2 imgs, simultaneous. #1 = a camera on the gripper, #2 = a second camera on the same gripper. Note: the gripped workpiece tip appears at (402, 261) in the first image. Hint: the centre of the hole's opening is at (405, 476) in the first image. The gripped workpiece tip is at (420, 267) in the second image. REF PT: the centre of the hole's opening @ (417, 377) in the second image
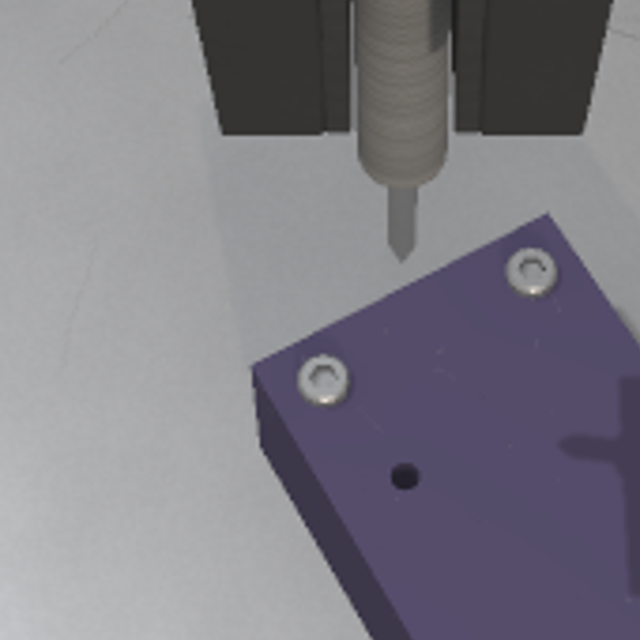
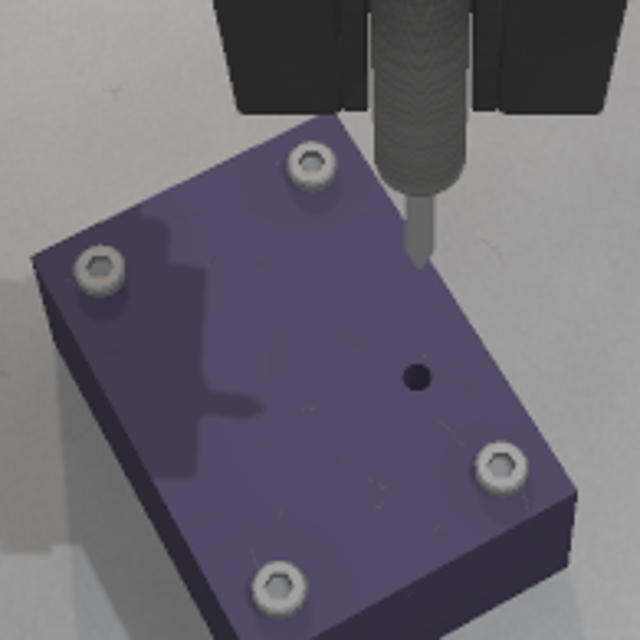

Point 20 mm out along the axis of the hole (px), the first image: (405, 391)
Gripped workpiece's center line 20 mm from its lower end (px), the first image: (402, 149)
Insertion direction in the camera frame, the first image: [0.00, 0.55, 0.83]
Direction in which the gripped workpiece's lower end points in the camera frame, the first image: [0.00, 0.55, 0.83]
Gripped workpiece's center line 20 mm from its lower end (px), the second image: (420, 156)
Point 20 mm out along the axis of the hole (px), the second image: (416, 288)
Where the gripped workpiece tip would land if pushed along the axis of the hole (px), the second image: (420, 429)
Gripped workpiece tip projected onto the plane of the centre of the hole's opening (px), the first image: (402, 423)
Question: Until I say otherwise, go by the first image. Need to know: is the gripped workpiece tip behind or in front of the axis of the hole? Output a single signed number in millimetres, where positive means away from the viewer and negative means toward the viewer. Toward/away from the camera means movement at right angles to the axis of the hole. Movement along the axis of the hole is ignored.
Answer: 6
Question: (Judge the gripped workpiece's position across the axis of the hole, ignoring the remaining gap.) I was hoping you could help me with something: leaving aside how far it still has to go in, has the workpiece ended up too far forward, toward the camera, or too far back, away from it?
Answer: back
